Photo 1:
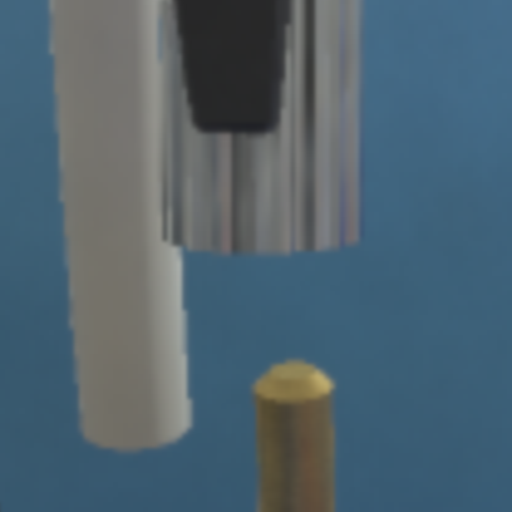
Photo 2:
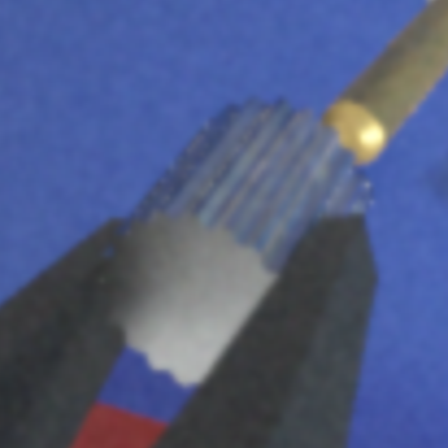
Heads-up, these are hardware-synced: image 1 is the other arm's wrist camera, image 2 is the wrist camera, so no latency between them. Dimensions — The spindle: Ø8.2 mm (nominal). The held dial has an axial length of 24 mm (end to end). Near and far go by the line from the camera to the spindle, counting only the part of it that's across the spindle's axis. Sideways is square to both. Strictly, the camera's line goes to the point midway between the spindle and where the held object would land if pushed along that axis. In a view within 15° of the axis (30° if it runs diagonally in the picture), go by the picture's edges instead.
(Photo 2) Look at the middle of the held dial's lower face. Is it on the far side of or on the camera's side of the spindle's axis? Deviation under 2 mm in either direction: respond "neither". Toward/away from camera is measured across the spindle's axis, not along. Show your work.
Photo 2: leading end at (278, 180), spindle at (344, 140)
Photo 1: leading end at (261, 237), spindle at (292, 370)
Let g be the gap along the axis, d the offset away from photo 2's camera, and s the offset to the right in photo 2
s ≈ -2.6 mm
In photo 2 it looks 8.1 mm out along the axis: 0.61 g + 0.79 d + 0.01 s = 8.1
In photo 1 it looks 13.4 mm out along the axis: 0.93 g - 0.32 d + 0.18 s = 13.4
Solving: g = 14.6 mm, d = -1.0 mm
=> neither
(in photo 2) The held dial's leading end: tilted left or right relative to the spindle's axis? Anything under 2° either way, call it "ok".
left
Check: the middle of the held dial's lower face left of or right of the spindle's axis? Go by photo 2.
left
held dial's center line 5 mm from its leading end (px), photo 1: (261, 187)
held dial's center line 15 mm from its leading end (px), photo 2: (228, 254)
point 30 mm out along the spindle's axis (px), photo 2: (226, 278)
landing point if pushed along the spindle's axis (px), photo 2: (332, 121)
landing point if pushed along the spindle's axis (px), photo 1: (267, 372)
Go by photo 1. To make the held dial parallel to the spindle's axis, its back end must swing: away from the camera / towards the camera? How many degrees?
7° towards
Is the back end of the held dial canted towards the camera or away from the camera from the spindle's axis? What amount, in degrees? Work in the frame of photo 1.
7° away
